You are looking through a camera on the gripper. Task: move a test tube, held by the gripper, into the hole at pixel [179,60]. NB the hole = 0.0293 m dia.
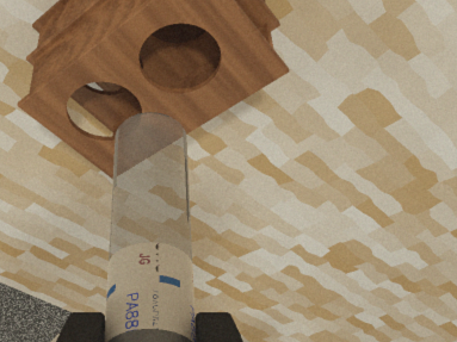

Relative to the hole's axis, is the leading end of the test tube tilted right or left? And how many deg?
0 degrees

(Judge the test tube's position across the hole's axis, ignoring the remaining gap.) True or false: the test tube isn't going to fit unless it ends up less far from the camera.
True

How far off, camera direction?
16.1 mm too far from the camera.

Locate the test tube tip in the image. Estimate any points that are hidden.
(150, 138)

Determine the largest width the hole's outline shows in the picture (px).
82 px

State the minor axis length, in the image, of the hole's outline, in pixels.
69 px

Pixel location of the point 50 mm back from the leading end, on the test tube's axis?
(150, 250)

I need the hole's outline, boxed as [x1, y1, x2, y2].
[138, 23, 221, 93]

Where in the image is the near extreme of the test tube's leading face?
(149, 113)

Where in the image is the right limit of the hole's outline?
(221, 59)

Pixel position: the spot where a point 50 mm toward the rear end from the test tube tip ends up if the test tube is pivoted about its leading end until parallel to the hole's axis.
(150, 251)

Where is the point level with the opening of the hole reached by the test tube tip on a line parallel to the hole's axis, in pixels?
(151, 97)

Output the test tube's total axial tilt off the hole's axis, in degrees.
1 degree
